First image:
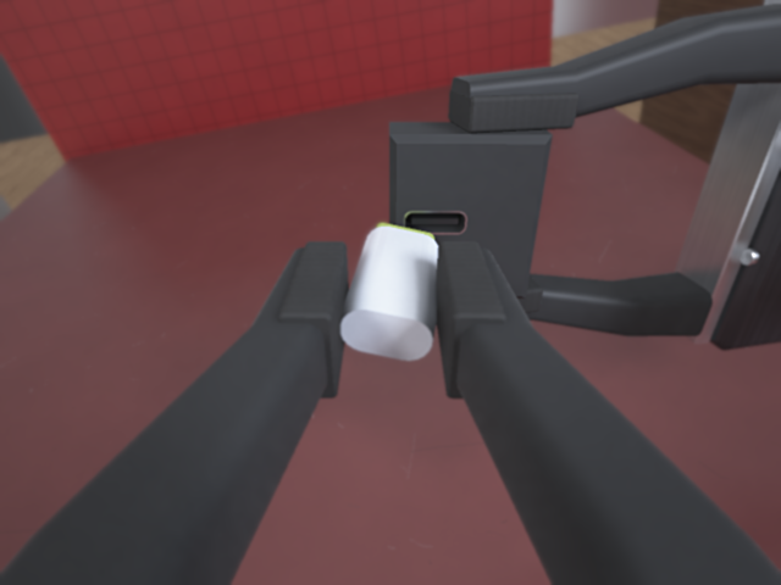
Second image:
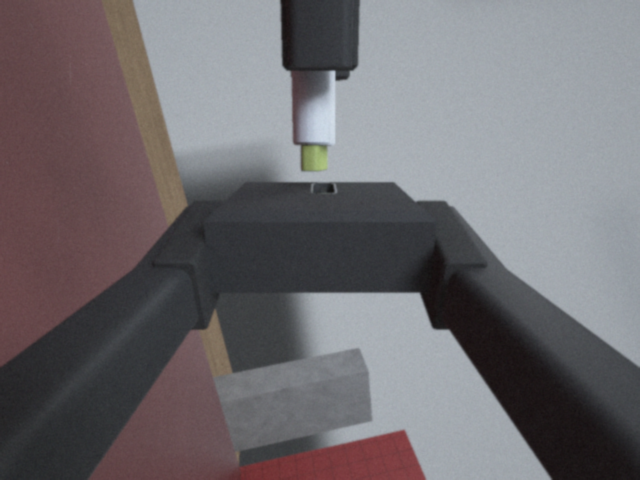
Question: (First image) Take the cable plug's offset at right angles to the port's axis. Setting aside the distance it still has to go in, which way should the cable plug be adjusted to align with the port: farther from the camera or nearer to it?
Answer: Nearer
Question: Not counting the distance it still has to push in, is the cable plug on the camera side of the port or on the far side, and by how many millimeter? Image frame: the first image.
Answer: On the far side, 1 mm.
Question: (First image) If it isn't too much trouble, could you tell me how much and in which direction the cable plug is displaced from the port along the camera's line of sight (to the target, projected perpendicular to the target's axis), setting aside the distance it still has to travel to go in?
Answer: 1 mm away from the camera
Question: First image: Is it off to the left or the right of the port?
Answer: left
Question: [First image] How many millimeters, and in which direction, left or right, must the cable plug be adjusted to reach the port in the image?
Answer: 8 mm, right
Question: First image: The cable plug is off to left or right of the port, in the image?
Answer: Left
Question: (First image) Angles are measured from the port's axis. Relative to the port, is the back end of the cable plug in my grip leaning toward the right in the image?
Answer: No
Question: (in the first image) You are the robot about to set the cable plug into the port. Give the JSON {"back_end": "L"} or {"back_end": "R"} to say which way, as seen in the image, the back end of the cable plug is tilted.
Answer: {"back_end": "L"}
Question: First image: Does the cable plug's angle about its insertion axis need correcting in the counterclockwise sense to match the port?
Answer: Yes.
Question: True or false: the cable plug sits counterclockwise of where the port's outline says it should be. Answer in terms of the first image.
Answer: False.
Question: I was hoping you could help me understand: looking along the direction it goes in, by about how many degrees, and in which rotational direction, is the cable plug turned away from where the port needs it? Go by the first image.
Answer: 11° clockwise
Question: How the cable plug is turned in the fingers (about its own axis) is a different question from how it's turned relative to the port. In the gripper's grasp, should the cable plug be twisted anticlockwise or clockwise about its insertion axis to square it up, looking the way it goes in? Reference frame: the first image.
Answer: Anticlockwise
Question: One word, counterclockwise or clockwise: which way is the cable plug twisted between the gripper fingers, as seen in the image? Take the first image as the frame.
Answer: clockwise
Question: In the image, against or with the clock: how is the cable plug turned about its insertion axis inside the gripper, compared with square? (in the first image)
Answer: with the clock
